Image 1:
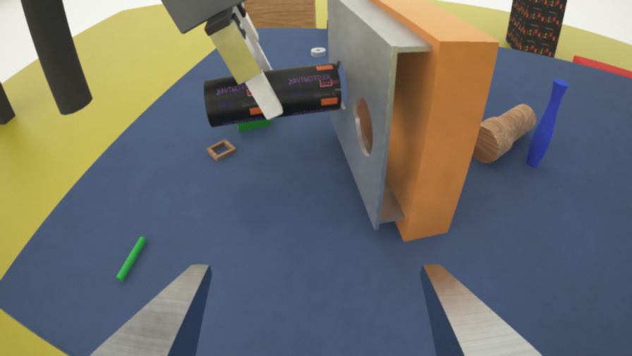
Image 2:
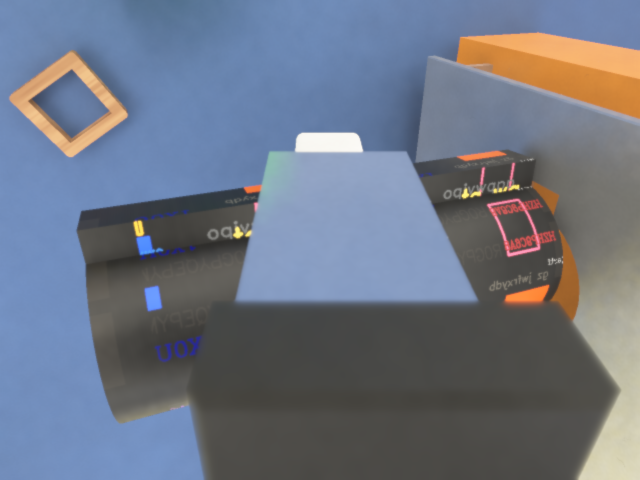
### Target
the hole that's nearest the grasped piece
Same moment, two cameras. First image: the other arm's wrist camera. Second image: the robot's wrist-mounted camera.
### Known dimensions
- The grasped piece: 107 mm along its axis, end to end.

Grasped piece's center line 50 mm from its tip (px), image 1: (276, 93)
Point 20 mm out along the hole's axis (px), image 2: (460, 285)
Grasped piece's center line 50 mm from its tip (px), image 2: (346, 278)
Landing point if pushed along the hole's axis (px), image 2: (514, 242)
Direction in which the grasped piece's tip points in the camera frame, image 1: [0.98, -0.14, 0.11]

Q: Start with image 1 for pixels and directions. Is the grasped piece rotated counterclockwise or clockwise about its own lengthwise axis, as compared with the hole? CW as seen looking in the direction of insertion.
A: Counterclockwise

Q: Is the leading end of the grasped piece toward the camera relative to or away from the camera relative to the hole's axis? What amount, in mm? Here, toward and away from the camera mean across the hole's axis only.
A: Away, 8.5 mm

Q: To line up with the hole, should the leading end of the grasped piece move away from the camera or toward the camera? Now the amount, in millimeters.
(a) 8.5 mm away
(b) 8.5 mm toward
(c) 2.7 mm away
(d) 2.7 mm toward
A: b

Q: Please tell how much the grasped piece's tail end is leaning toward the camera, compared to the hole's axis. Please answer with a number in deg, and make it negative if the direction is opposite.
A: 0
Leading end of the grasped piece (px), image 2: (506, 244)

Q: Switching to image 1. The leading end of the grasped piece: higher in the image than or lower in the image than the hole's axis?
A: Lower
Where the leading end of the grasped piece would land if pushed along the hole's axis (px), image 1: (339, 86)
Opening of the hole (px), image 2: (519, 271)
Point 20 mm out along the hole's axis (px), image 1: (317, 87)
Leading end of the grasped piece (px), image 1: (335, 86)
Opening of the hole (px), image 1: (341, 85)
